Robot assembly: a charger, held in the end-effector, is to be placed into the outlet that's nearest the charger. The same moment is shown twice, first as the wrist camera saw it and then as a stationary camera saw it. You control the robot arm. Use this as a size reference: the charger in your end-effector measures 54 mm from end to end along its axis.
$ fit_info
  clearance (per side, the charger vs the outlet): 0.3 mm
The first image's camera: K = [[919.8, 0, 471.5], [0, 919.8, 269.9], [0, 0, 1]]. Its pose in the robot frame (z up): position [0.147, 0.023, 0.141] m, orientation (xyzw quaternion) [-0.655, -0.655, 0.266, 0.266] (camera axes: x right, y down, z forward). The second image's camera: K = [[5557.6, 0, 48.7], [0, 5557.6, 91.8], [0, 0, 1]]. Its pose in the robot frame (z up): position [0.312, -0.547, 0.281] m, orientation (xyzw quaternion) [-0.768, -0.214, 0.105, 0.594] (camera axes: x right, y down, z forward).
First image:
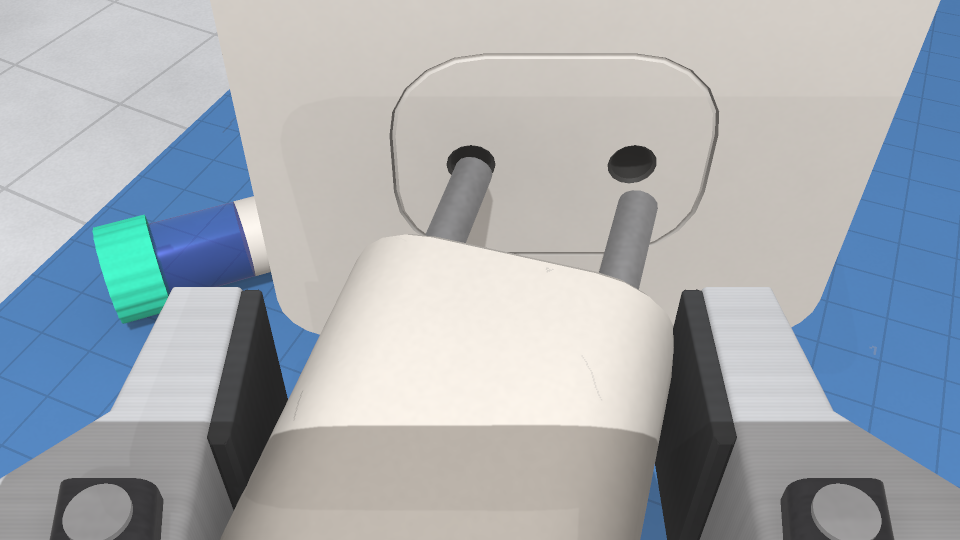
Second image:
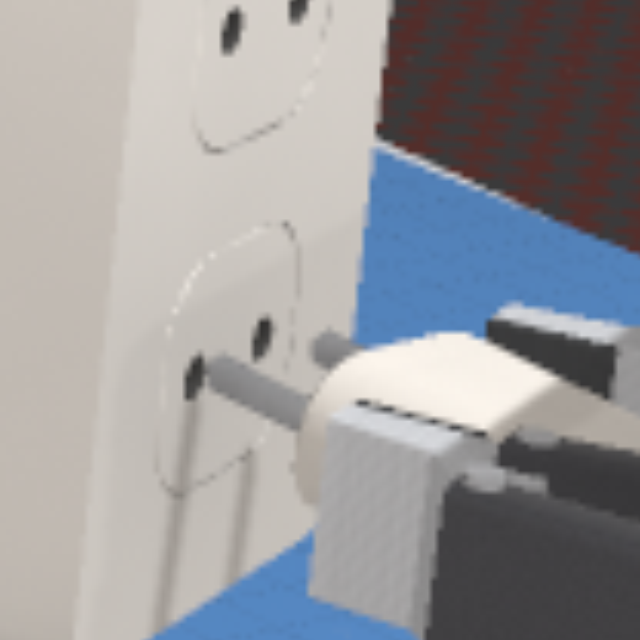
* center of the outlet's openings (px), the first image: (551, 164)
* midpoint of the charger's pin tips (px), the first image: (555, 184)
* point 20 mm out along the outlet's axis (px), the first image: (563, 288)
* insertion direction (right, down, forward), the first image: [0.00, -0.72, 0.70]
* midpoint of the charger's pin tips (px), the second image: (267, 357)
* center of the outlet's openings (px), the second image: (229, 357)
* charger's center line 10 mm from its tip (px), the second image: (329, 388)
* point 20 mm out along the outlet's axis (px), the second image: (381, 395)
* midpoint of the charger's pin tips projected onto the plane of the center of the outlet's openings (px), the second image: (230, 348)
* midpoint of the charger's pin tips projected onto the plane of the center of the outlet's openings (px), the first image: (552, 157)
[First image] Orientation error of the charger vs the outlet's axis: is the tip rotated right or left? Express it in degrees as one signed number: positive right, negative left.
17.2
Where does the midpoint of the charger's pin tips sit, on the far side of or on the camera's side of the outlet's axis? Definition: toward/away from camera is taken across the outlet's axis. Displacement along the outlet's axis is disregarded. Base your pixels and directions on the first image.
camera's side
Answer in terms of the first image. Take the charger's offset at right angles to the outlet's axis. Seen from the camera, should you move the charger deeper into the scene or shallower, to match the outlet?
Deeper
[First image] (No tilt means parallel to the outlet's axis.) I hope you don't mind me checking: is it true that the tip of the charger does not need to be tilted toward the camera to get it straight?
Yes
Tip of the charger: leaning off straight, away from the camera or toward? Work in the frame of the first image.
Toward
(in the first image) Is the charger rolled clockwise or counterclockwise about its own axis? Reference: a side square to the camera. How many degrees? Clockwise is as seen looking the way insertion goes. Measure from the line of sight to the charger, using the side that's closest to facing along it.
9.8° counterclockwise
